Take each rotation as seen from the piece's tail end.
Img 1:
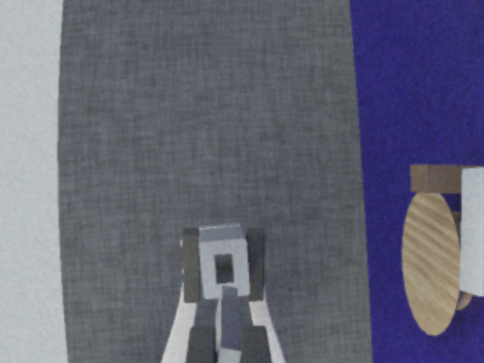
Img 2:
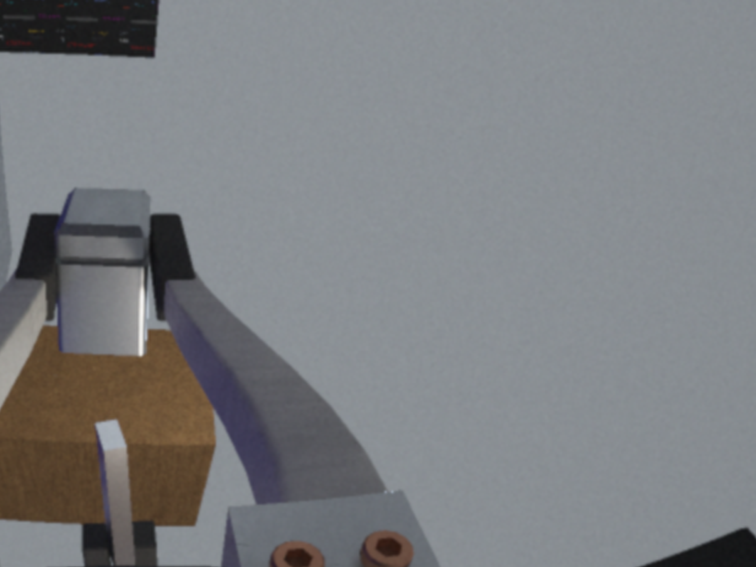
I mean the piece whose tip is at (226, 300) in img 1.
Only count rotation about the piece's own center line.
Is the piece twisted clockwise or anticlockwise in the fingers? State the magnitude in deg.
12° clockwise
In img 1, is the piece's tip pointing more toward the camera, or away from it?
Away
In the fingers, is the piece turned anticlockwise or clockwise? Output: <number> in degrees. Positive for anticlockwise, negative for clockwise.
-12
